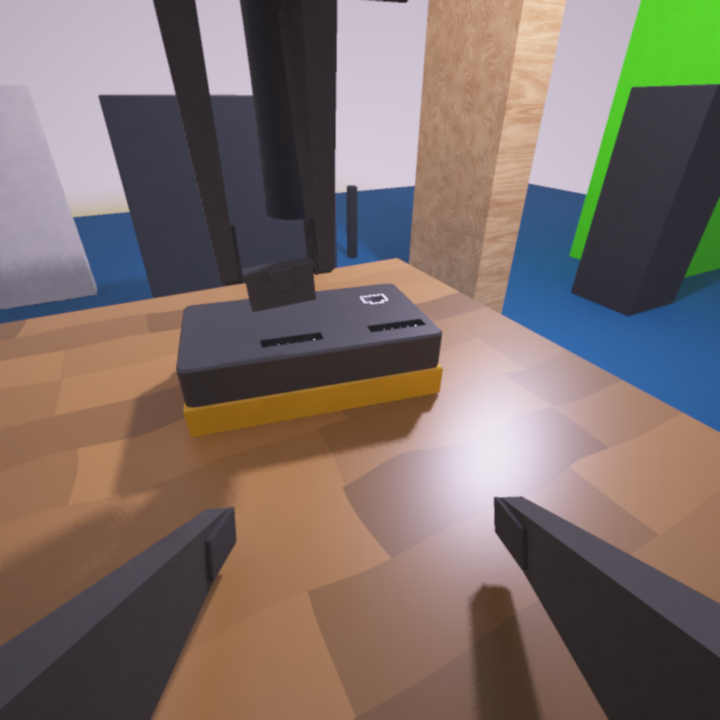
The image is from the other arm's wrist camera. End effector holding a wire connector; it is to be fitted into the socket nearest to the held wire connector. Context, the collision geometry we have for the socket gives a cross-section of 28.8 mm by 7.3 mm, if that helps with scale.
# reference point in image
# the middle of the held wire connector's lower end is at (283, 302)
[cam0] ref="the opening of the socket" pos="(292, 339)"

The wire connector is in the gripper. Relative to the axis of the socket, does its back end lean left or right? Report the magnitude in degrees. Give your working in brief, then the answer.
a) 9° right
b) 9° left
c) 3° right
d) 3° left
Leading end at (283, 302)
10 mm back along its center line: (280, 281)
If it were straight, that would be at (281, 281)
The difference has a component of 1.2 px left
At about 2.37 px/mm, that's 1.2 / 2.37 = 0.5 mm
Its back end leans asin(0.5 / 10) = 3° that way, so its leading end points right
=> d
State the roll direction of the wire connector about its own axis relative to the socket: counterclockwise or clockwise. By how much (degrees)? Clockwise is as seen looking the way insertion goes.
Counterclockwise, 3°
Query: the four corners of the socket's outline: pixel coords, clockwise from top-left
(260, 340), (320, 332), (324, 339), (261, 347)
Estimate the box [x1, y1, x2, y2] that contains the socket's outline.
[260, 332, 324, 347]
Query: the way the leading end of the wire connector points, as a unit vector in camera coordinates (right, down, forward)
[0.04, 0.80, 0.60]
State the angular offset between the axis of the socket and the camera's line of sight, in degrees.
61°
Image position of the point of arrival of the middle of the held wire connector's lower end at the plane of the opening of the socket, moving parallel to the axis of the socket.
(286, 340)
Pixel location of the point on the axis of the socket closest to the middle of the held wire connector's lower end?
(288, 301)
